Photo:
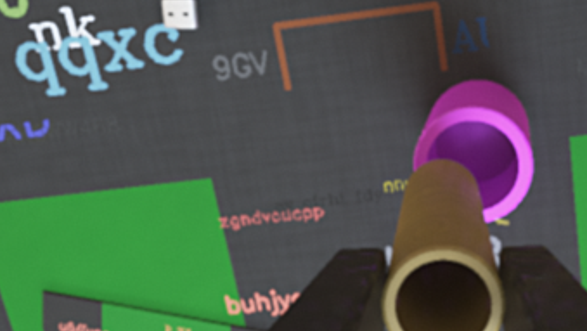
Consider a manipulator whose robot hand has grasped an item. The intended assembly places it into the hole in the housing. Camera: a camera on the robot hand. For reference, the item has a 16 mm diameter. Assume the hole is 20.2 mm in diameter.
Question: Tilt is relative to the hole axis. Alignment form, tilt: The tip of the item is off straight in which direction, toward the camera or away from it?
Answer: The tip is off straight by 6° away from the camera.
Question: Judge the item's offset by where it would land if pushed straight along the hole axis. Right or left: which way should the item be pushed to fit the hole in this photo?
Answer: It should be pushed to the right.
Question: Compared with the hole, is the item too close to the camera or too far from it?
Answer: Too far
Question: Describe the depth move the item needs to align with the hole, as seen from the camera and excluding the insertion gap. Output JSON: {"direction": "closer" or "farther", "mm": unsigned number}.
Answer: {"direction": "closer", "mm": 6.9}
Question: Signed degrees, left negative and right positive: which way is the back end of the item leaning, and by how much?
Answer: +3°
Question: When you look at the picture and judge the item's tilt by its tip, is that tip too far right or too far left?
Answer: The tip is too far left.
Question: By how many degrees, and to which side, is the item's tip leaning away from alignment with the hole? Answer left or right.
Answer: 3 degrees, left
